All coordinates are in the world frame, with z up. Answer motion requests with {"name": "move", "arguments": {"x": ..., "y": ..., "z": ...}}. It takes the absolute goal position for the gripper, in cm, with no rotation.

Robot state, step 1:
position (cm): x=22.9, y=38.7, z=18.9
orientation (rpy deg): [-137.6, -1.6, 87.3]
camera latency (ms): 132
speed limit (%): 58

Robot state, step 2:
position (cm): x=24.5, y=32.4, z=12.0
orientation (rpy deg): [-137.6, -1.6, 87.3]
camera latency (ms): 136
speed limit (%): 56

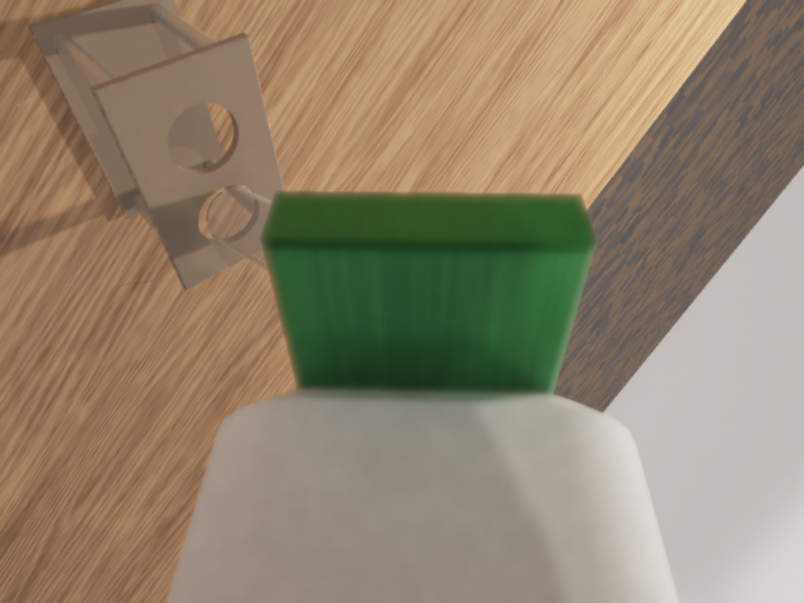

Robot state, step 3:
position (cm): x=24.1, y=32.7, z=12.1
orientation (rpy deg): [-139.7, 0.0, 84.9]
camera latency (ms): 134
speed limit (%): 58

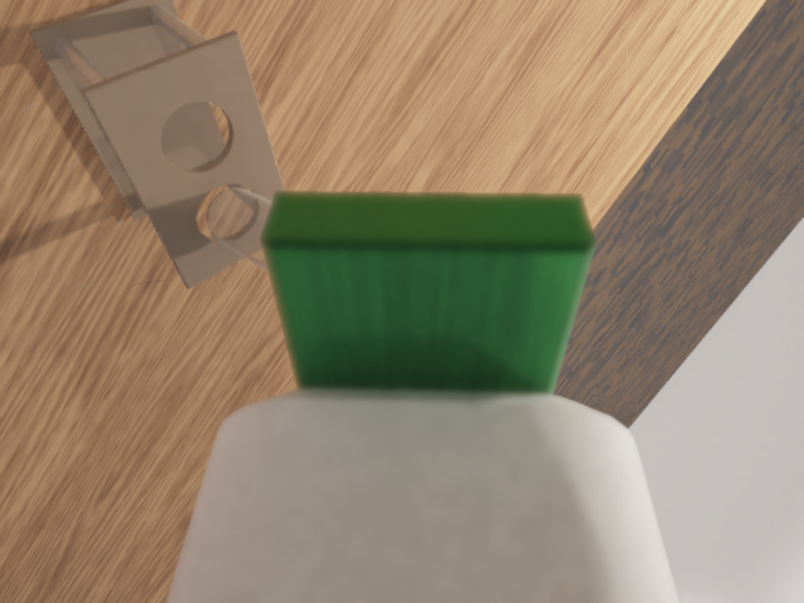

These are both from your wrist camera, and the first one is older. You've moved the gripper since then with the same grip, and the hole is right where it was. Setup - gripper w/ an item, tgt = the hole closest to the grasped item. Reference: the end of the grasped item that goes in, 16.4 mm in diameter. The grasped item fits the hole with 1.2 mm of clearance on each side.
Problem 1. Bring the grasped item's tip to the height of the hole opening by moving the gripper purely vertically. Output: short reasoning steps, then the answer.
Now at x=24.1, y=32.7, z=12.1
Move by x=0.0, y=0.0, z=-0.3
x: 24.1 + 0.0 = 24.1
y: 32.7 + 0.0 = 32.7
z: 12.1 - 0.3 = 11.8
Final answer: {"name": "move", "arguments": {"x": 24.1, "y": 32.7, "z": 11.8}}

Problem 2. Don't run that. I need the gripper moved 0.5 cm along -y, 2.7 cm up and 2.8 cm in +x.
{"name": "move", "arguments": {"x": 26.9, "y": 32.2, "z": 14.8}}
